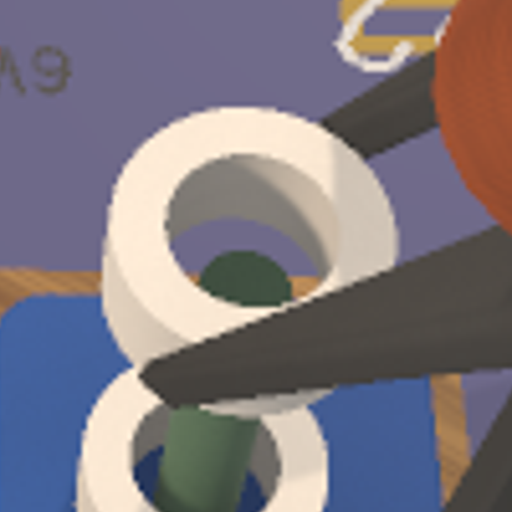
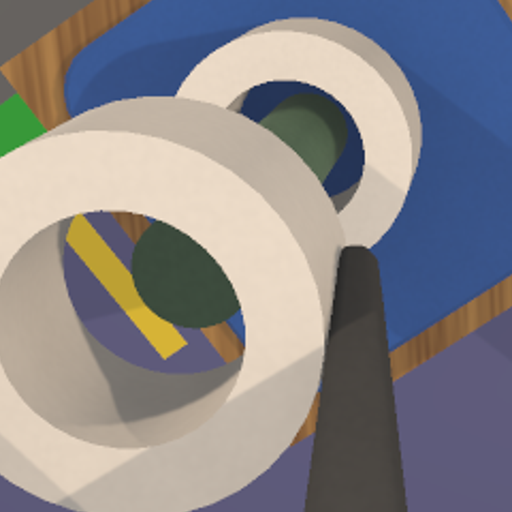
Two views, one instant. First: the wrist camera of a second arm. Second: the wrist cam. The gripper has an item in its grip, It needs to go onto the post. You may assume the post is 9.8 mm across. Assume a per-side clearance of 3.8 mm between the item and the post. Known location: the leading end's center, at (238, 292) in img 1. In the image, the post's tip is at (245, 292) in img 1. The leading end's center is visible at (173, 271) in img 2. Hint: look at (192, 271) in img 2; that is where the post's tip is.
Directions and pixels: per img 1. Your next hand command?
It's lined up and straight, so slide it straight on.
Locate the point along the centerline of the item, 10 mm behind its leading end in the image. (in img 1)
(248, 247)
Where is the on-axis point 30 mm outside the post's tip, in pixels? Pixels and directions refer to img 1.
(278, 151)
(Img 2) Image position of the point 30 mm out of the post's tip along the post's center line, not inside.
(62, 426)
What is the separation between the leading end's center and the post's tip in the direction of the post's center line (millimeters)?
1.4
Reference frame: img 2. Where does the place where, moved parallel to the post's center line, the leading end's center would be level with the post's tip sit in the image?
(177, 266)
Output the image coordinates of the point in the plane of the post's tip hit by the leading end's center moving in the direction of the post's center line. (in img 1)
(236, 298)
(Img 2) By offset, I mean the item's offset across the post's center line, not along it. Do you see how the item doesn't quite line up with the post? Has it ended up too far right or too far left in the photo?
It's ended up too far left.
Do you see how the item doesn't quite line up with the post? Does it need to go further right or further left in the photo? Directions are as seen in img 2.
It needs to go further right.
